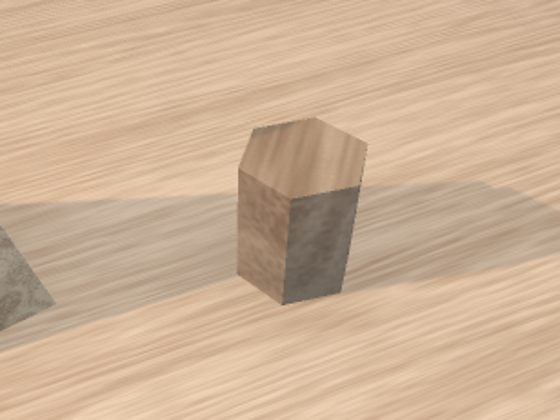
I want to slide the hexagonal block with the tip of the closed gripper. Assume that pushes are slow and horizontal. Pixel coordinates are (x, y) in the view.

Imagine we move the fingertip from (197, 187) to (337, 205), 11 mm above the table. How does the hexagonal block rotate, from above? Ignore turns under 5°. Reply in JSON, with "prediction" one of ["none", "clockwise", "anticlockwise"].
{"prediction": "clockwise"}
